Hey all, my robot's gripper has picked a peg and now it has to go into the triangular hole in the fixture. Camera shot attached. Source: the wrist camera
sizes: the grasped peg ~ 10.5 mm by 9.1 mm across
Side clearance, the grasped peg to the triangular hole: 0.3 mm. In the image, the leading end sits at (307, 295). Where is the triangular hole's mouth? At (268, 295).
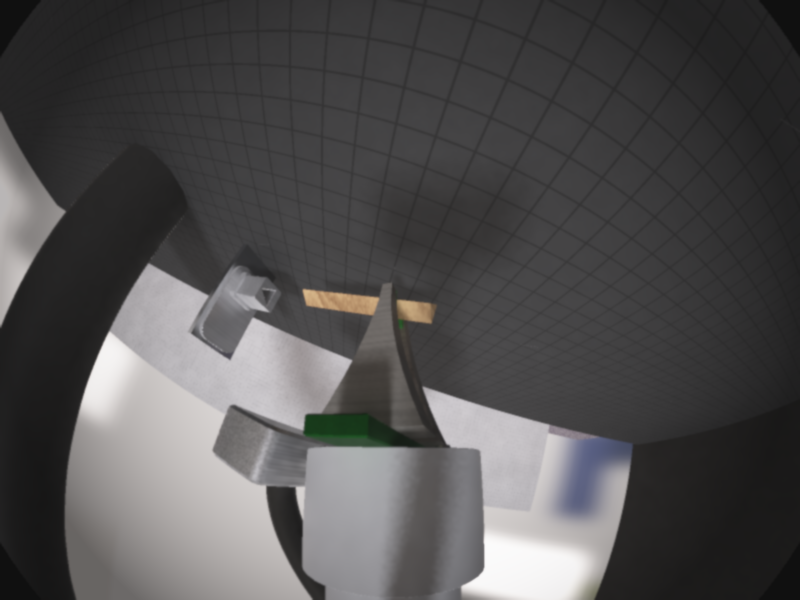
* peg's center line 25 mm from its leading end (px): (341, 299)
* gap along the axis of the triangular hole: 33 mm
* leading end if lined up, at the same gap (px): (304, 301)
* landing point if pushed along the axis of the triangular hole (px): (271, 290)
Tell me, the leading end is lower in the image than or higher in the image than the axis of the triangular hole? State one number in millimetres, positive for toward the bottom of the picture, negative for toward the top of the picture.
-4
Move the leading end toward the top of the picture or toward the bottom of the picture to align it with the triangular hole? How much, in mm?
down, 4 mm
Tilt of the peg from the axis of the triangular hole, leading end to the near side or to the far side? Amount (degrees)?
far side, 1.4°
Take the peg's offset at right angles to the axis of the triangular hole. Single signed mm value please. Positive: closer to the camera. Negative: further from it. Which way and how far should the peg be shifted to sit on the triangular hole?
2
